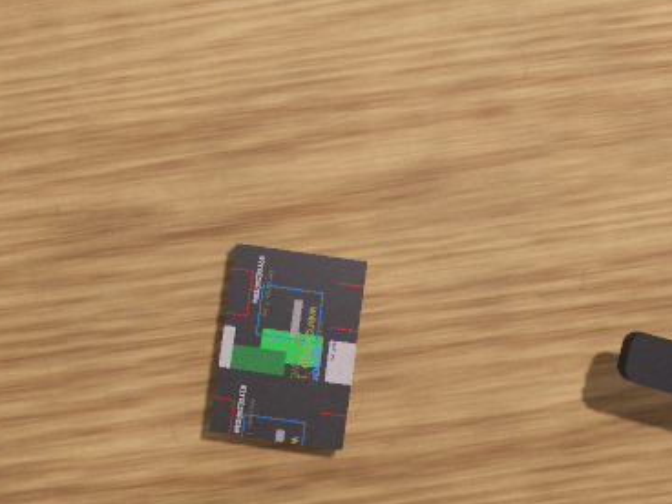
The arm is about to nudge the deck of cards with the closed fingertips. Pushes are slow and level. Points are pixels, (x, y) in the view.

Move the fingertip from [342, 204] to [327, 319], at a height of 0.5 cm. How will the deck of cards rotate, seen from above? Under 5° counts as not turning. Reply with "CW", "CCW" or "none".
CW
